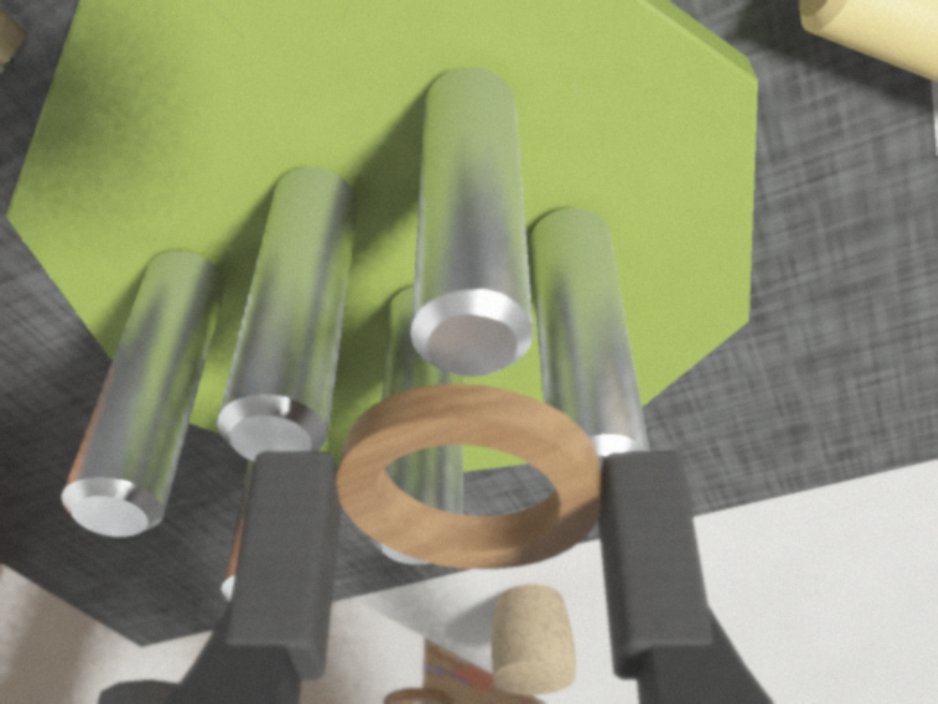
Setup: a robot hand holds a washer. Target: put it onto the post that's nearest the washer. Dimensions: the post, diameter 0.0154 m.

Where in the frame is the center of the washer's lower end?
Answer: (471, 466)
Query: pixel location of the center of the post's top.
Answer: (472, 346)
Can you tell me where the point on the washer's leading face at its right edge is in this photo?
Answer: (599, 475)
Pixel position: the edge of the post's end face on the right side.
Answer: (517, 346)
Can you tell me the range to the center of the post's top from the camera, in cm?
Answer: 10.9 cm
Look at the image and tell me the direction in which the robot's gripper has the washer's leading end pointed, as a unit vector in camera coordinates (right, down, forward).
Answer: [0.09, -0.72, 0.68]
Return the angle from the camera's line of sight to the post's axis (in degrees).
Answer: 46
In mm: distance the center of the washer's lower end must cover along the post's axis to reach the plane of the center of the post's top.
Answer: 16 mm
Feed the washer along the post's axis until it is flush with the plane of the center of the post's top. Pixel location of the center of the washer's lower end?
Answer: (470, 365)
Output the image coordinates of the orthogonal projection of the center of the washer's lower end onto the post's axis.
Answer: (473, 447)
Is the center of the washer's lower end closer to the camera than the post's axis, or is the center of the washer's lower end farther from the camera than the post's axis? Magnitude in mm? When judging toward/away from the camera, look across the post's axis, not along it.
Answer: 4 mm farther
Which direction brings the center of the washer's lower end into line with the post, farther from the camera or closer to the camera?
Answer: Closer
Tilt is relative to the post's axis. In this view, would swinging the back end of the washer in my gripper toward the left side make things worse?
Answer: Yes
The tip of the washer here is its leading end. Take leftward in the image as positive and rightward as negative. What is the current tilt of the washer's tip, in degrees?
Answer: -5°
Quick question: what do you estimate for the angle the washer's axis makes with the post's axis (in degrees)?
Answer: 5
